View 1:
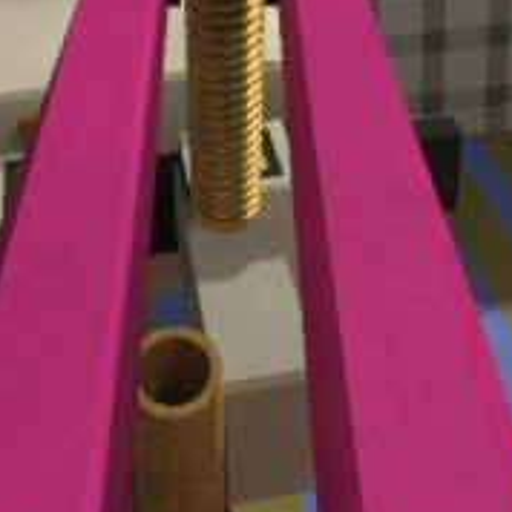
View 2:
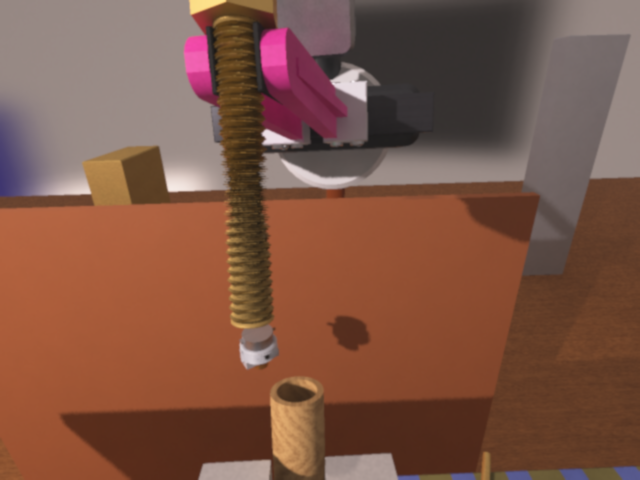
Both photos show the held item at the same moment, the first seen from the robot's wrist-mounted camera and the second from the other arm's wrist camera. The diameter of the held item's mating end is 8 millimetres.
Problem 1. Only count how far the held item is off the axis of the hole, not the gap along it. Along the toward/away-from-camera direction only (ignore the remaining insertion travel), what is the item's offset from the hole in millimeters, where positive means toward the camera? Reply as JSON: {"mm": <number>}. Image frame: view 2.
{"mm": 6.2}
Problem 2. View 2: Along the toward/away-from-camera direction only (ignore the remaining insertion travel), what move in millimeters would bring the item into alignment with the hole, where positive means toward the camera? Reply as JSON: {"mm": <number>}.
{"mm": -6.2}
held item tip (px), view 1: x=225, y=206
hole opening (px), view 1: x=174, y=370
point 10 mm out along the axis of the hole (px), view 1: x=171, y=316
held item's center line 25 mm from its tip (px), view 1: x=224, y=36
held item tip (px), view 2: x=252, y=321
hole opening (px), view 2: x=297, y=390
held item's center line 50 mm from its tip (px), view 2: x=237, y=24
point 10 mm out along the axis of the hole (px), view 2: x=295, y=345
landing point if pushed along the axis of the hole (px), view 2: x=257, y=412
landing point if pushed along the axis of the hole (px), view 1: x=226, y=307
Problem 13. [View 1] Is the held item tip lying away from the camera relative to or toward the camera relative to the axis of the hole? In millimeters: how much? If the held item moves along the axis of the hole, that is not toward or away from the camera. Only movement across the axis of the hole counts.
away, 7.9 mm
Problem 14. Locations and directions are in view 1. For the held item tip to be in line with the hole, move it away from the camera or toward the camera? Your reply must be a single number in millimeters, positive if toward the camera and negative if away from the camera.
7.9
